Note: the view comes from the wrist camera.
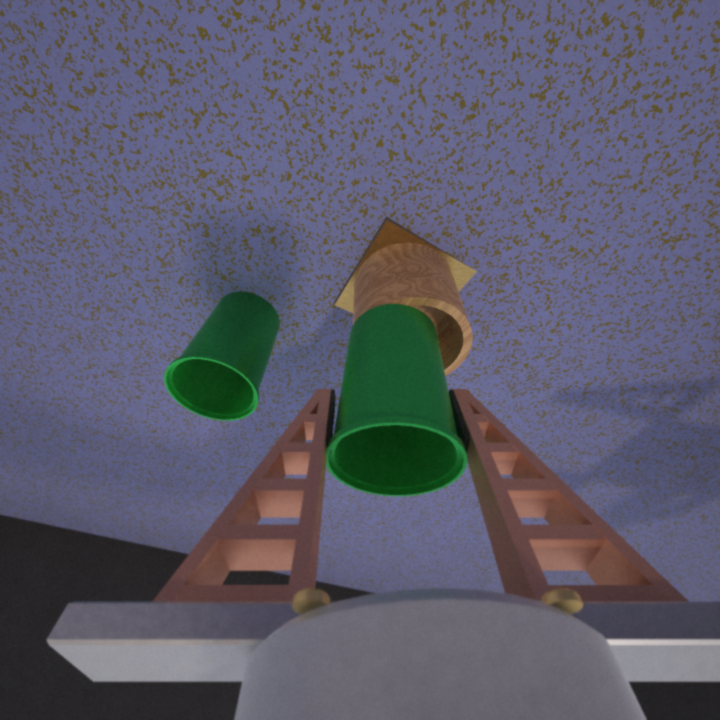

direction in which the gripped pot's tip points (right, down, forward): [0.05, -0.70, 0.71]
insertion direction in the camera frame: [0.00, -0.70, 0.71]
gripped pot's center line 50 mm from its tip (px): (394, 452)
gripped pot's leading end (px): (392, 339)
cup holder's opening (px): (411, 346)
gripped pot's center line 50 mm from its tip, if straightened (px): (404, 452)
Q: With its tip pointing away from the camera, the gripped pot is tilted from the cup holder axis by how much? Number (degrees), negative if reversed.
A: 1
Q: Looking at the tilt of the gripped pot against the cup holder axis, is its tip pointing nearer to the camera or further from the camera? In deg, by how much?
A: further, 1°
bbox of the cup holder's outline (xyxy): [361, 305, 463, 380]
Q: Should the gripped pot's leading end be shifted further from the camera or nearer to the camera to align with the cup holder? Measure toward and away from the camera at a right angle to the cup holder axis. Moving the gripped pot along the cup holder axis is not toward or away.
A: further
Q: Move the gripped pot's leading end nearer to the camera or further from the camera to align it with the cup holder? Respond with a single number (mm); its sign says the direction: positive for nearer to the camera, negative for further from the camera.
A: -6.1
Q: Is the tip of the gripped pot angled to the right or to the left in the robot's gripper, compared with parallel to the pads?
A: right
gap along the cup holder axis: 1.1 mm
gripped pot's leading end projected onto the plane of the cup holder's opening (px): (392, 337)
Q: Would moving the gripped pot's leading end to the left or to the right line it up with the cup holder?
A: right
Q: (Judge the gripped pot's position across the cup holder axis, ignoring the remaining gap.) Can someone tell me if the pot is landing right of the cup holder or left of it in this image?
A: It's landing left of it.
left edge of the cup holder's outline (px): (362, 353)
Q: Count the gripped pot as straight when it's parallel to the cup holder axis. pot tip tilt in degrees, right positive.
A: 3
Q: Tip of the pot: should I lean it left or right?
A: Left.
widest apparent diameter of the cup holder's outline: 102 px
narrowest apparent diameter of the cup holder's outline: 74 px
